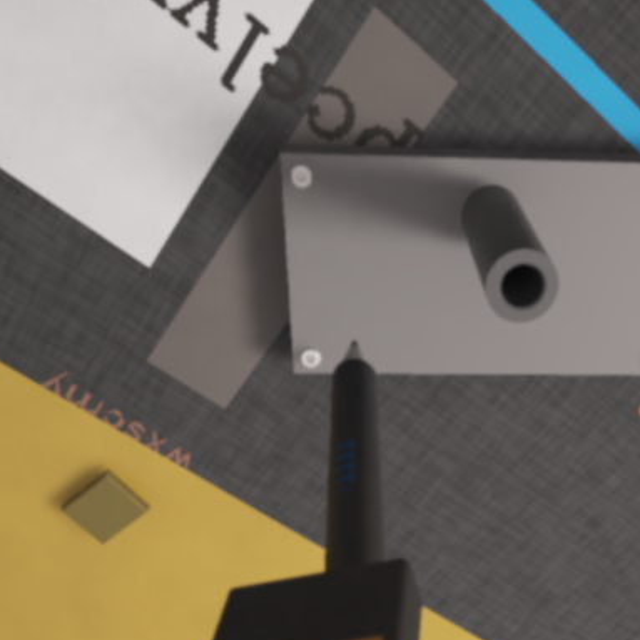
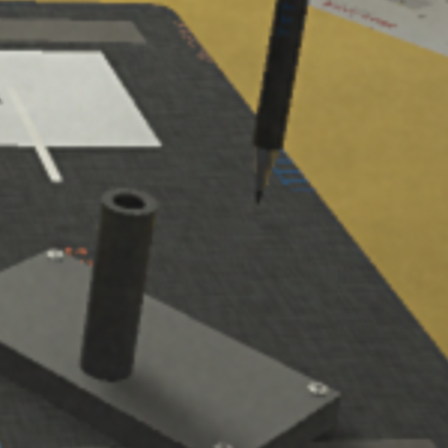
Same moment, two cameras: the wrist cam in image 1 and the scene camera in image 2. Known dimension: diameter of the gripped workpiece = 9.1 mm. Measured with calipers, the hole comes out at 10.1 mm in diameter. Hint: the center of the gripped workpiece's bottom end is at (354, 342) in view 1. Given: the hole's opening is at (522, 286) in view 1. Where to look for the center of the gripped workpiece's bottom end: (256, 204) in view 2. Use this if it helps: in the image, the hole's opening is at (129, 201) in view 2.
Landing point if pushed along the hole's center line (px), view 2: (250, 241)
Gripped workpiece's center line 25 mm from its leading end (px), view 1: (354, 390)
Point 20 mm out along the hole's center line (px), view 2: (138, 141)
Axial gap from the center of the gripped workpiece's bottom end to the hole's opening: 12 mm

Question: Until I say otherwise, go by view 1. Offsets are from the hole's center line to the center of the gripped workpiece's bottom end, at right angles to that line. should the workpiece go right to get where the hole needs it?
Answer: yes
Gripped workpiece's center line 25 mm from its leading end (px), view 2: (270, 127)
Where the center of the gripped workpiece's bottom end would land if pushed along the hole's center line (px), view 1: (354, 321)
